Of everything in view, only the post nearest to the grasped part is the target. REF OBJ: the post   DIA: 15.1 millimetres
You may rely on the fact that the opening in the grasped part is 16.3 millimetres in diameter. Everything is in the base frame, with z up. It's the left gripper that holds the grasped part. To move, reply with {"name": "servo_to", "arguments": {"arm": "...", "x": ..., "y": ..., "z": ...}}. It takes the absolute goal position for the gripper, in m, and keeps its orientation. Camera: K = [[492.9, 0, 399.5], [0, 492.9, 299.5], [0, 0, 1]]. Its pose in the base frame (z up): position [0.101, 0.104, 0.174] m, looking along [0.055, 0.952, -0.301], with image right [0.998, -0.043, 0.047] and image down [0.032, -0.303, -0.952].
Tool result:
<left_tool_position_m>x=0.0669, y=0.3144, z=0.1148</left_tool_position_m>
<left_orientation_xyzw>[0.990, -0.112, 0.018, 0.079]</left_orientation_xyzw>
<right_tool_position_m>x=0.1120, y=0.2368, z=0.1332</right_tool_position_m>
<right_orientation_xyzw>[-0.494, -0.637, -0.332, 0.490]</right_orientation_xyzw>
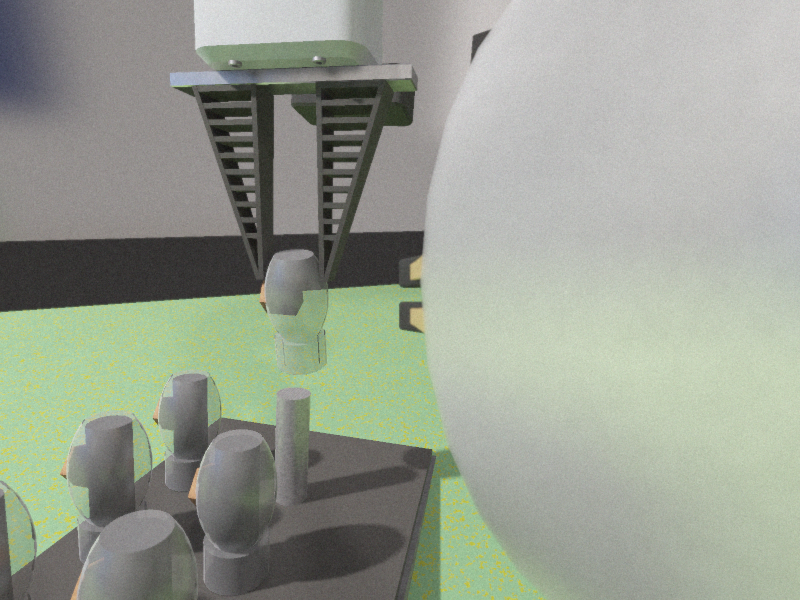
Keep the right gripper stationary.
{"name": "servo_to", "arguments": {"arm": "right", "x": 0.1120, "y": 0.2368, "z": 0.1332}}
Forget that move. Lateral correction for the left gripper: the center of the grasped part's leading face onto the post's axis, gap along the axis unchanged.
{"name": "servo_to", "arguments": {"arm": "left", "x": 0.0651, "y": 0.3027, "z": 0.1162}}
